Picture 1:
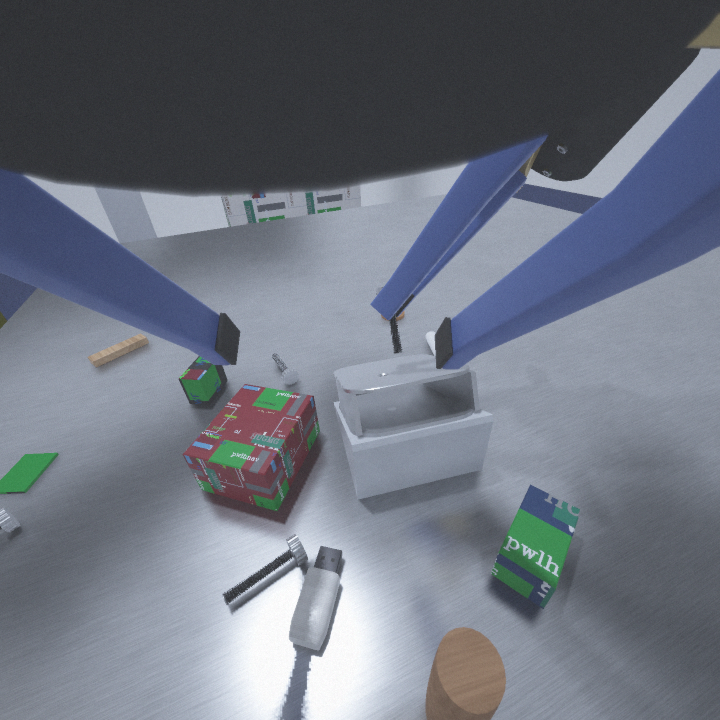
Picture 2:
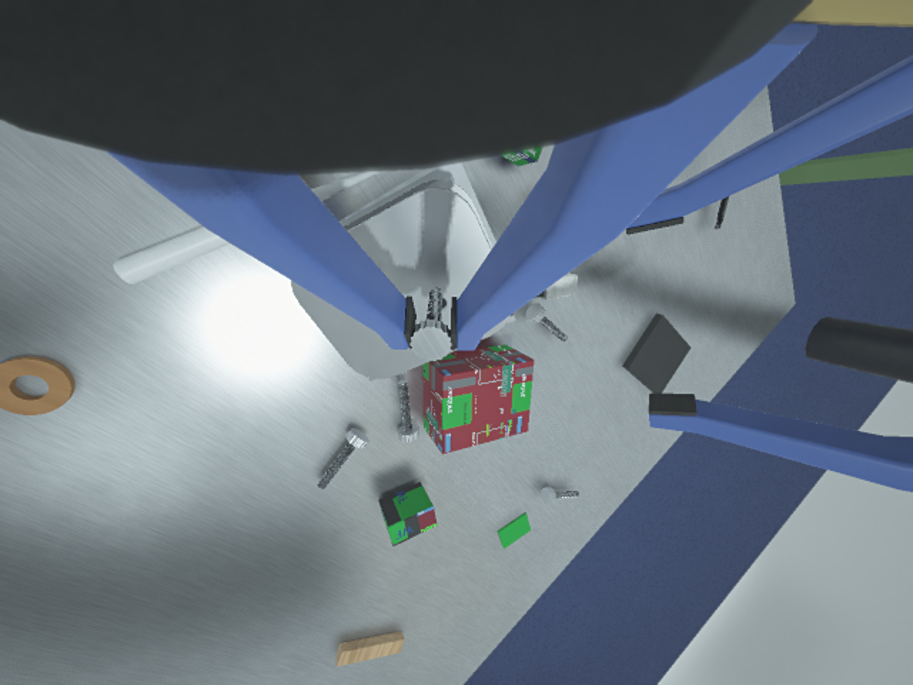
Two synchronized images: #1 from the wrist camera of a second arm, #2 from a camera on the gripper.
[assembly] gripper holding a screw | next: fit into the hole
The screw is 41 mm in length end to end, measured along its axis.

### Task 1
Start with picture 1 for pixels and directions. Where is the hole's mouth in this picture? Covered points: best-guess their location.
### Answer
(383, 374)
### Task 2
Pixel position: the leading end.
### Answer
(398, 352)
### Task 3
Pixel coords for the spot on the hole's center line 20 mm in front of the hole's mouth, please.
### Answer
(378, 343)
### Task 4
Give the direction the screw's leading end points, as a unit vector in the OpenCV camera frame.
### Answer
[0.17, 0.98, 0.13]
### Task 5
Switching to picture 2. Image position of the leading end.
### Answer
(436, 293)
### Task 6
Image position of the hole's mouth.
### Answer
(440, 304)
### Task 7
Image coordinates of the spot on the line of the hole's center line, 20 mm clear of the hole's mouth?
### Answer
(438, 323)
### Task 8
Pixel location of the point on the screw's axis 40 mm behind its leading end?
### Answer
(431, 342)
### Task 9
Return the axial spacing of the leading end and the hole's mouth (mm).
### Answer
12.8 mm
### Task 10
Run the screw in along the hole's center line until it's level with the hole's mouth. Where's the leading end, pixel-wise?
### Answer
(437, 282)
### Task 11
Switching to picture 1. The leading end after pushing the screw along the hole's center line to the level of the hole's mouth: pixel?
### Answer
(400, 372)
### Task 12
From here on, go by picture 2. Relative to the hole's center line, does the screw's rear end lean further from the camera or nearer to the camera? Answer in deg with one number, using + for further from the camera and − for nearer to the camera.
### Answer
1
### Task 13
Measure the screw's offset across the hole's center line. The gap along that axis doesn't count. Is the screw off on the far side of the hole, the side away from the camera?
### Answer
No
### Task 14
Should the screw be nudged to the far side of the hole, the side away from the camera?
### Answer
Yes
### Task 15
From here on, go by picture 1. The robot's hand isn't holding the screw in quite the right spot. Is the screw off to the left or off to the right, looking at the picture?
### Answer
It's off to the right.
